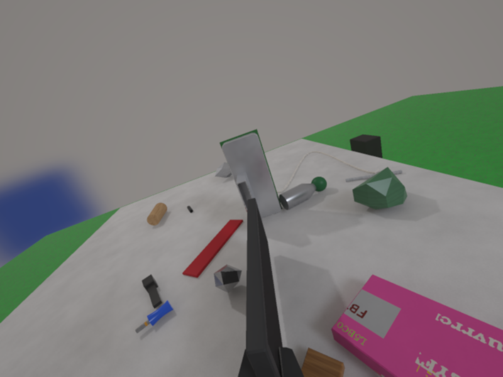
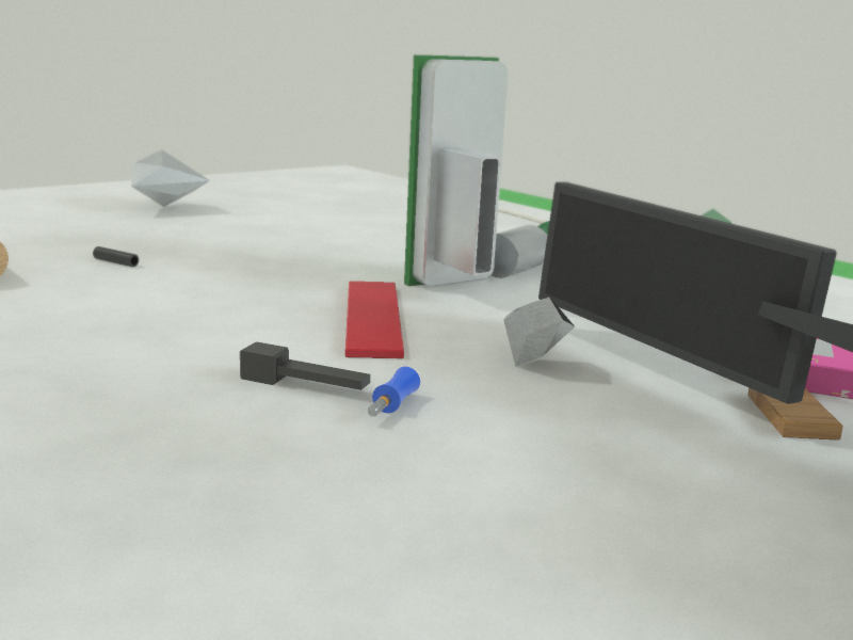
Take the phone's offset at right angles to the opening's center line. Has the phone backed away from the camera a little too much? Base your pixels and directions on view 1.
Yes
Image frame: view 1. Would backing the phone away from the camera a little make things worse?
Yes
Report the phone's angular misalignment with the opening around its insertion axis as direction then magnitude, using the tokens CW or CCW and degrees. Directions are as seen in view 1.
CW 3.8
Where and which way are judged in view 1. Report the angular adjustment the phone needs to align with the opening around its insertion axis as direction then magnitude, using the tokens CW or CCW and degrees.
CCW 3.8
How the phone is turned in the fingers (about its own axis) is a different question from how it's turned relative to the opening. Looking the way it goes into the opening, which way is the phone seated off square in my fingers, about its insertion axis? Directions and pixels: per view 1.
Counterclockwise
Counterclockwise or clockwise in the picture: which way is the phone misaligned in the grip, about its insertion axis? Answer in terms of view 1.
counterclockwise
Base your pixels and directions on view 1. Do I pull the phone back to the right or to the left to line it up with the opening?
left
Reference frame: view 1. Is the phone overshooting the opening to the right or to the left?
right
